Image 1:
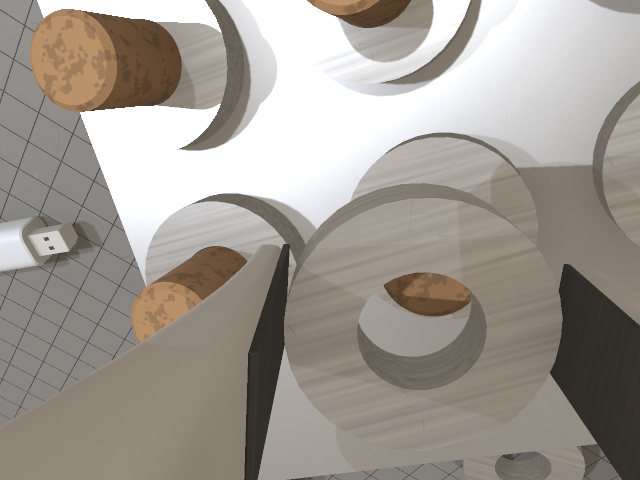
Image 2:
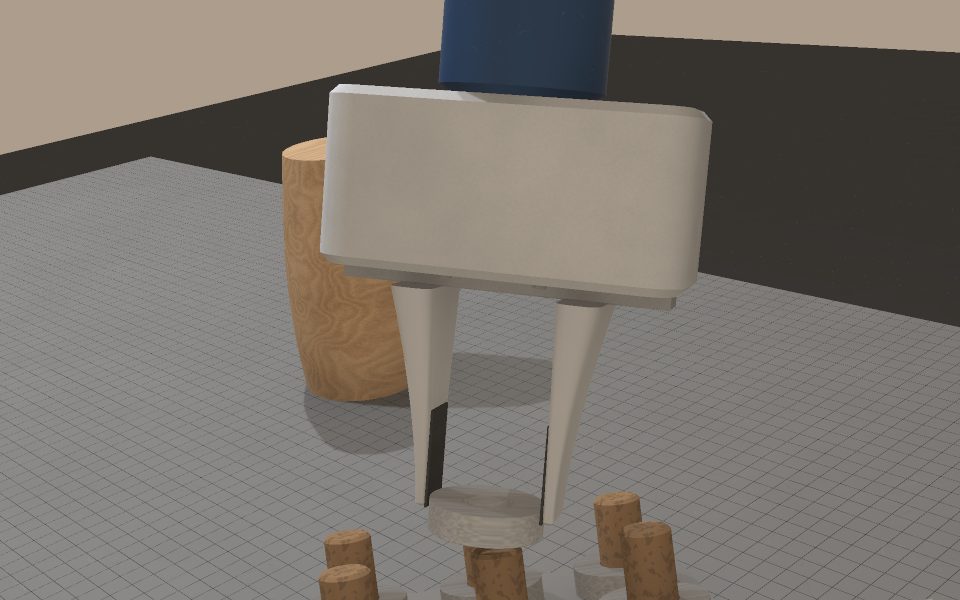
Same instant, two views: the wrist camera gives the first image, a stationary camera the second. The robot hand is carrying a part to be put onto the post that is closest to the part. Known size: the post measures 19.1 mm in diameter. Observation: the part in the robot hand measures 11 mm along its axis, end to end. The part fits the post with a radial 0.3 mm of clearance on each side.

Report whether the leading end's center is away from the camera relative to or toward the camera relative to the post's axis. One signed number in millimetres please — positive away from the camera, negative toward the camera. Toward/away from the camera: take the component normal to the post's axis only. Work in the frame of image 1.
+4
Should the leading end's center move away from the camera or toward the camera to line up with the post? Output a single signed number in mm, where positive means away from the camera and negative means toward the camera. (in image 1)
-4
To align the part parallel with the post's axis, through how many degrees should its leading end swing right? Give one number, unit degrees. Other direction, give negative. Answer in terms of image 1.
+12
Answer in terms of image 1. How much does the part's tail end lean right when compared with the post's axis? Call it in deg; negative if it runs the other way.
+12
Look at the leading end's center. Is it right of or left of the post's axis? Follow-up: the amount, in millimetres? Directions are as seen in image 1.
Left, 2 mm
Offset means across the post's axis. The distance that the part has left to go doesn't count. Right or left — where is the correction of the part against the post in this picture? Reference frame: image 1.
Right
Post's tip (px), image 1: [430, 270]
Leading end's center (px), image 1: [413, 304]
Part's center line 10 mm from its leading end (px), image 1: [420, 330]
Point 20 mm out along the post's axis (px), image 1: [421, 312]
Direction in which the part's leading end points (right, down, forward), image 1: [0.03, -0.29, 0.96]
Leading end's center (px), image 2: [485, 530]
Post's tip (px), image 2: [495, 548]
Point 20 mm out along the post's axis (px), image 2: [489, 495]
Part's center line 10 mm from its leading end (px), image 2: [487, 503]
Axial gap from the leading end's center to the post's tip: 8 mm
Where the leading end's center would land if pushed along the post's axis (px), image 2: [487, 551]
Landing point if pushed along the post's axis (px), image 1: [417, 288]
